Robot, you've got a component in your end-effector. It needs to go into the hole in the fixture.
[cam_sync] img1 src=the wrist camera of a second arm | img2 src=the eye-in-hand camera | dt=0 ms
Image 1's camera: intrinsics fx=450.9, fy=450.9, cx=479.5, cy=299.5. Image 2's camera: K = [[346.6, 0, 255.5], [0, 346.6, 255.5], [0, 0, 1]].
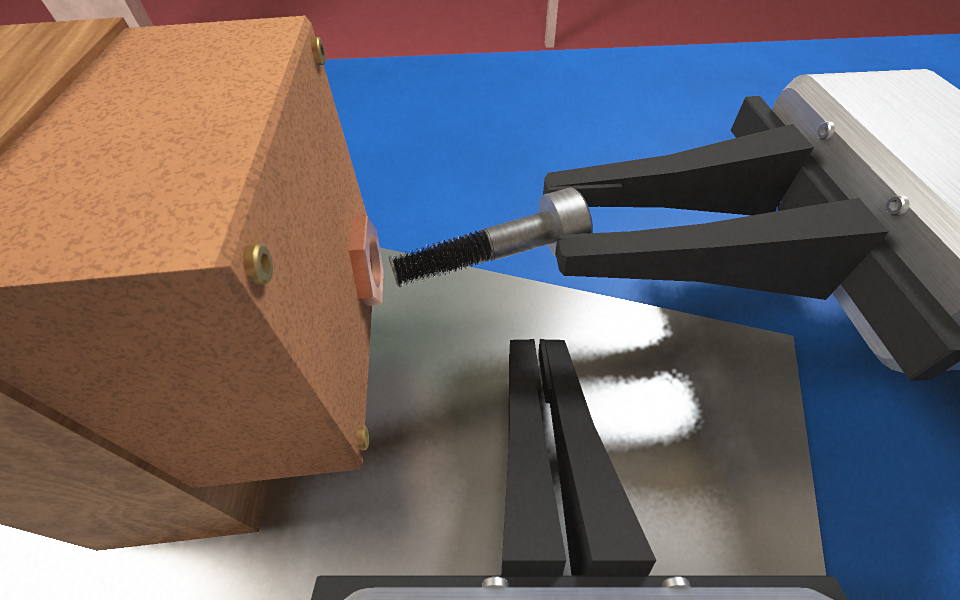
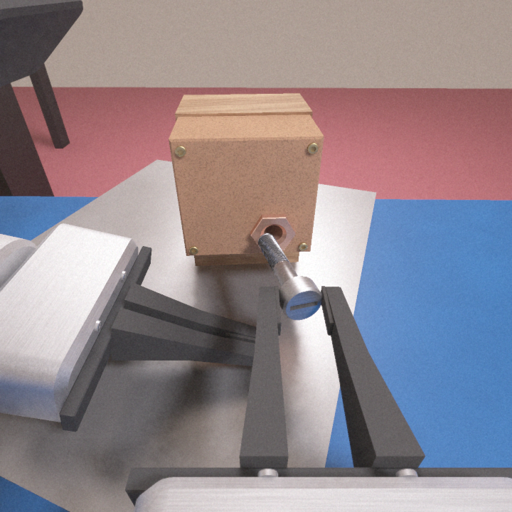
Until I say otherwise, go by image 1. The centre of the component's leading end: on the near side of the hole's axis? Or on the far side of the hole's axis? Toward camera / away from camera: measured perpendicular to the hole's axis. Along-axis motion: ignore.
near side
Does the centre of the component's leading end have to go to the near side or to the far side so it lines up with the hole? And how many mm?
far side, 3.4 mm
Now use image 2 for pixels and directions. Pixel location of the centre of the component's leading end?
[265, 240]
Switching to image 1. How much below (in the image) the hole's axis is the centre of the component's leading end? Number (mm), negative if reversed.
3.6
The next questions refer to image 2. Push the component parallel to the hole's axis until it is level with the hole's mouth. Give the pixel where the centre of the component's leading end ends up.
[265, 235]
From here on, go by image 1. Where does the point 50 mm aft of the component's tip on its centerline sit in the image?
[557, 224]
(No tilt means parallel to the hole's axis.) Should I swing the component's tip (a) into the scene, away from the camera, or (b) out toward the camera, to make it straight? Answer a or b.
a
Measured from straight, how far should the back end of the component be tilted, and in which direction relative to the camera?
7°, toward the camera
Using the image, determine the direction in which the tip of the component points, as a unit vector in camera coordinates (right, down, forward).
[-0.95, 0.29, -0.14]
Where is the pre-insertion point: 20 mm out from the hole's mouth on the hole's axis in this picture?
[444, 254]
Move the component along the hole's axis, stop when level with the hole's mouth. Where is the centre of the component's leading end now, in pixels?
[374, 274]
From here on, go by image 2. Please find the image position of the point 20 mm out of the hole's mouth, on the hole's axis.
[277, 255]
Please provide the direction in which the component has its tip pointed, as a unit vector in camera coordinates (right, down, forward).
[-0.27, -0.54, 0.80]
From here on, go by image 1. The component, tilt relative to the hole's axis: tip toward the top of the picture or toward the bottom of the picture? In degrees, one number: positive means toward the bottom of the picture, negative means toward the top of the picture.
11
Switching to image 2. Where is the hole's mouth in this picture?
[273, 235]
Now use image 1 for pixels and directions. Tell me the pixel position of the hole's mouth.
[375, 261]
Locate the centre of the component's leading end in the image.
[393, 272]
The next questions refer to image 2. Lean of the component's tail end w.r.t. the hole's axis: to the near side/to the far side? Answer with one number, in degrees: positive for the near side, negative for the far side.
1
